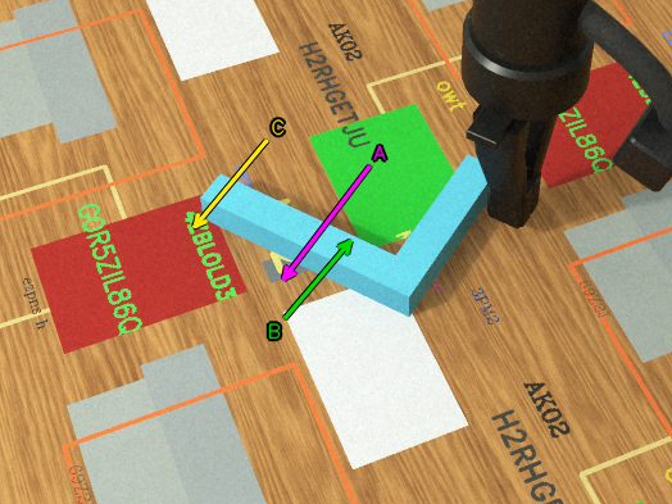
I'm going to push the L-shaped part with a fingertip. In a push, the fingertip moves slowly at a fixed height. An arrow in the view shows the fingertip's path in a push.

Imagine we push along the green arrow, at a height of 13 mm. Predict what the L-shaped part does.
It slides along with almost no turn.
